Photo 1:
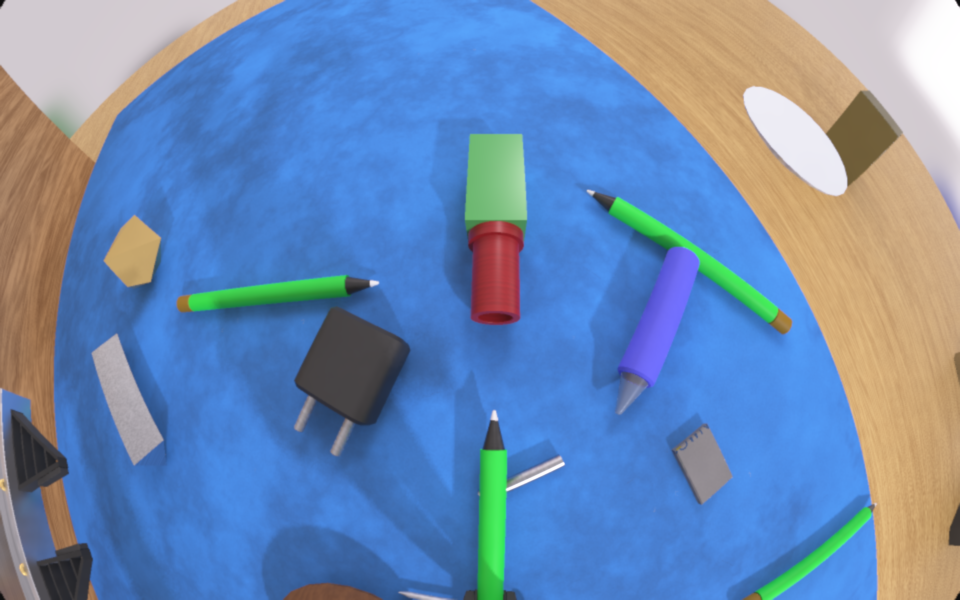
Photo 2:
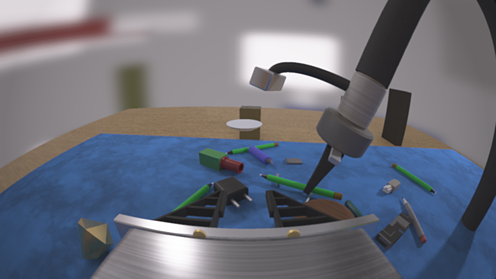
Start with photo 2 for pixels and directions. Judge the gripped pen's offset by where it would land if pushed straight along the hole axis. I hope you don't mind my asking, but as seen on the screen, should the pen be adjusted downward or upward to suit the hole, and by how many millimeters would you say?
Upward, 1.1 mm

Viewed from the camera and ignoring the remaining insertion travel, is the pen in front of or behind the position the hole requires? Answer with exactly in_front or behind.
behind

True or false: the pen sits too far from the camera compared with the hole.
True

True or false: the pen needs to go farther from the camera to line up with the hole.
False
